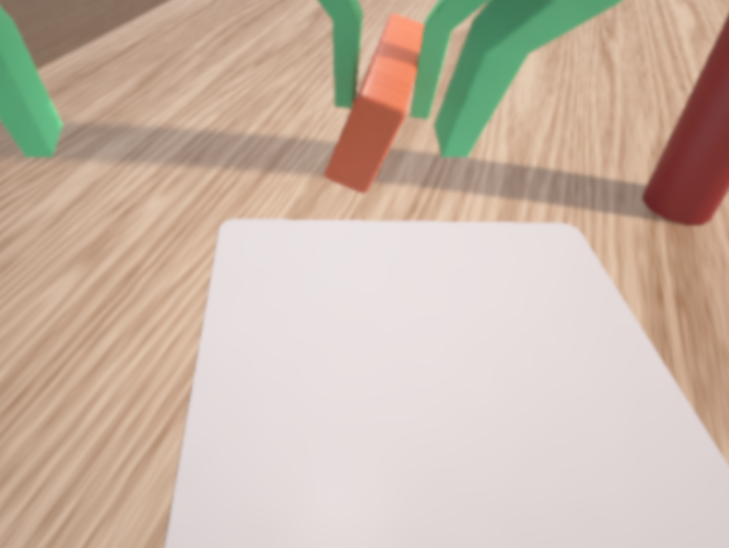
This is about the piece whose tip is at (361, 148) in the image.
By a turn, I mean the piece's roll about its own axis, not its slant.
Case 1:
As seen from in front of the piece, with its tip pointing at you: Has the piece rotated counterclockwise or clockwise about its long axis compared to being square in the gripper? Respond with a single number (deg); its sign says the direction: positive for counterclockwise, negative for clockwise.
-16

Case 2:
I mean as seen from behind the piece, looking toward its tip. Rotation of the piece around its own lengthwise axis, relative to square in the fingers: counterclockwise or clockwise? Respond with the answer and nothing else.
Counterclockwise
